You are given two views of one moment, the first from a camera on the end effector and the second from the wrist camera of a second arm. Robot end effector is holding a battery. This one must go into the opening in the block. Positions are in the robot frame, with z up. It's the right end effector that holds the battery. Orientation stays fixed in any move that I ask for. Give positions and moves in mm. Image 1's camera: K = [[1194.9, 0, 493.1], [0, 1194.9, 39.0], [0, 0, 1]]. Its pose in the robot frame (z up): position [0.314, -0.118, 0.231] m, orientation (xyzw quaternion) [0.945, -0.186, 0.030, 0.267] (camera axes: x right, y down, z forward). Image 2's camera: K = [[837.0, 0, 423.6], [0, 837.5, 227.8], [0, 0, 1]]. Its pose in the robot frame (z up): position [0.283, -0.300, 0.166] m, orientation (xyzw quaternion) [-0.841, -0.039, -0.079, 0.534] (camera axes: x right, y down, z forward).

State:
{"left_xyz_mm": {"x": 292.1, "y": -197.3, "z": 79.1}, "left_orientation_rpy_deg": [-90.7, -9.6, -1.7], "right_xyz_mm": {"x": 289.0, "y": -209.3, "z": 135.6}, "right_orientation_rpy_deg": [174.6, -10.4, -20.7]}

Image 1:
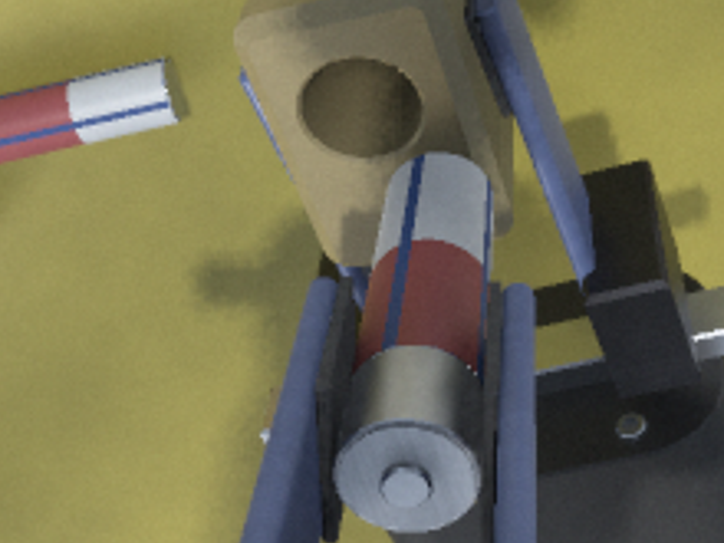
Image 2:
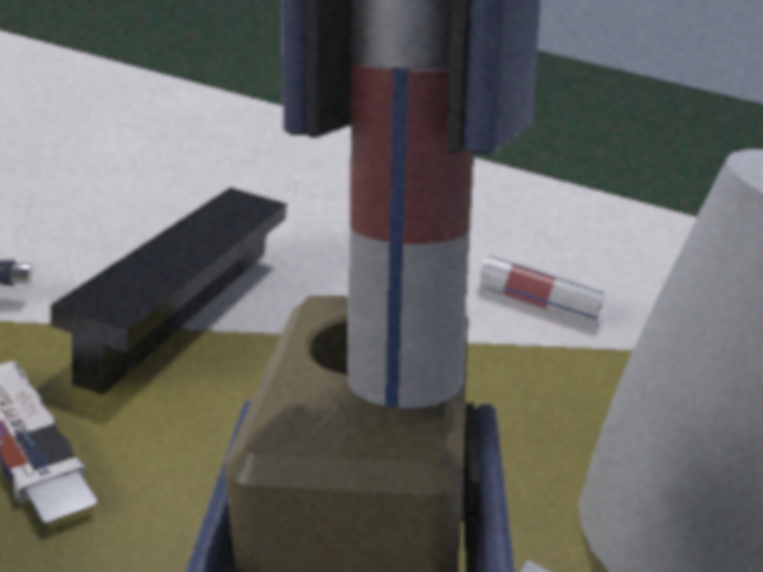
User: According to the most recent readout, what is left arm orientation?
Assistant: [-90.7, -9.6, -1.7]
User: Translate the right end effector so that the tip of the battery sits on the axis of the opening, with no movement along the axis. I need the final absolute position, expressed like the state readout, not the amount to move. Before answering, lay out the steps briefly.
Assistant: Now at {"x": 289.0, "y": -209.3, "z": 135.6}
Move by {"x": -5.5, "y": 14.5, "z": -1.3}
x: 289.0 - 5.5 = 283.5
y: -209.3 + 14.5 = -194.8
z: 135.6 - 1.3 = 134.3
So: {"x": 283.5, "y": -194.8, "z": 134.3}
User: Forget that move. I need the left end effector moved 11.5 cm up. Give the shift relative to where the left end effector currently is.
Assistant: {"x": 0.0, "y": 0.0, "z": 115.0}
